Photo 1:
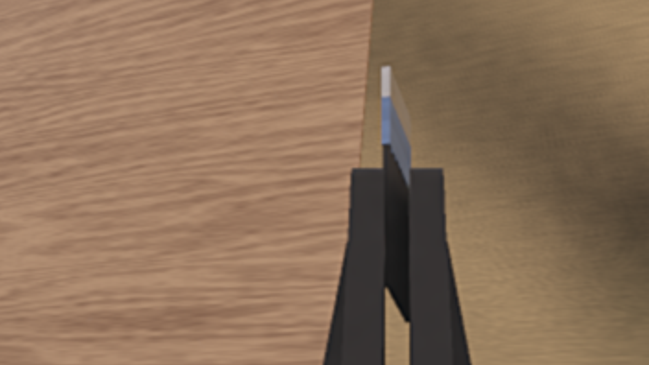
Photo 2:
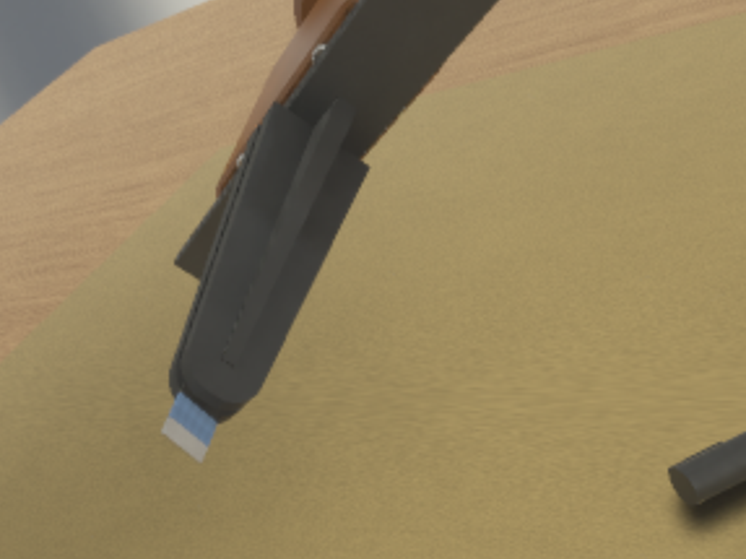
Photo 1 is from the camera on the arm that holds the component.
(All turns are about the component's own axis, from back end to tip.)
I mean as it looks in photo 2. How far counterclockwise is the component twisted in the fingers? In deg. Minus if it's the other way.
-14
